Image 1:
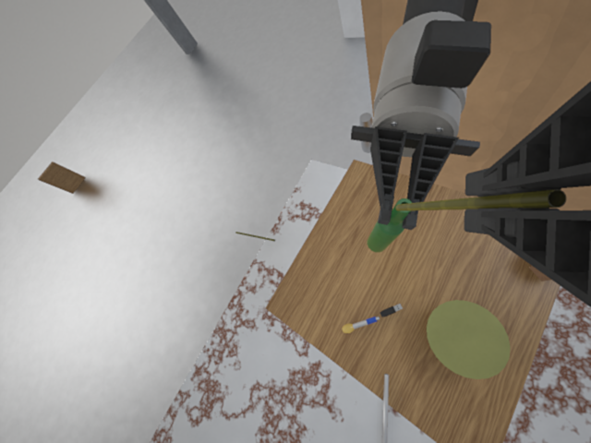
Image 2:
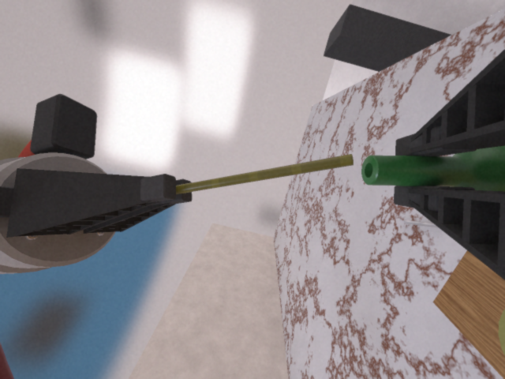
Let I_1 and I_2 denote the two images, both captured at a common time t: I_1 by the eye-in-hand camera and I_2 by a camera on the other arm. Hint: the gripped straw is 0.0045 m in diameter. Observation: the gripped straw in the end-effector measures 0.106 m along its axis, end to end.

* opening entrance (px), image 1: (404, 205)
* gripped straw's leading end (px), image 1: (398, 207)
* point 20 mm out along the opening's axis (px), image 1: (413, 193)
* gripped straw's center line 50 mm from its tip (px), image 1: (436, 205)
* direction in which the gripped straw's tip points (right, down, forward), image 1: [0.03, -0.02, 1.00]
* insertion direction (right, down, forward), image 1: [0.13, 0.31, 0.94]
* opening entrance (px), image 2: (368, 170)
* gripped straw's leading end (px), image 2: (352, 159)
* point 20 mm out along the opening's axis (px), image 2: (314, 169)
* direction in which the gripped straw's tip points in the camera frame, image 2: [0.95, -0.15, -0.29]
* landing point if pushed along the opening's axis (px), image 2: (362, 159)
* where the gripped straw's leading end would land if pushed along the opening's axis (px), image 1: (397, 209)

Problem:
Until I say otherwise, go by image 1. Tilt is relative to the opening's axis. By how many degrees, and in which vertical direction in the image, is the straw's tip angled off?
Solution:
19.5° up

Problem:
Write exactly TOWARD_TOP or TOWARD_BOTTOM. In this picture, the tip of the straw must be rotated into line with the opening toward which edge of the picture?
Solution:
TOWARD_BOTTOM

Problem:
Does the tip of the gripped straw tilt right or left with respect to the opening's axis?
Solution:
left

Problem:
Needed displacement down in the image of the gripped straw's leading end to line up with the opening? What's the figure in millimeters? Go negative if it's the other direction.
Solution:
-3

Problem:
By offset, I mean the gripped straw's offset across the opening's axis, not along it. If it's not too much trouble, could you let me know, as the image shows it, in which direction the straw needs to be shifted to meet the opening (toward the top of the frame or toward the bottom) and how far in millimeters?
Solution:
Toward the top of the frame, 3 mm

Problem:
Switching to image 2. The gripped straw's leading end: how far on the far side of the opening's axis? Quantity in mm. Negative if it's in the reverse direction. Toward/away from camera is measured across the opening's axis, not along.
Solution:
5
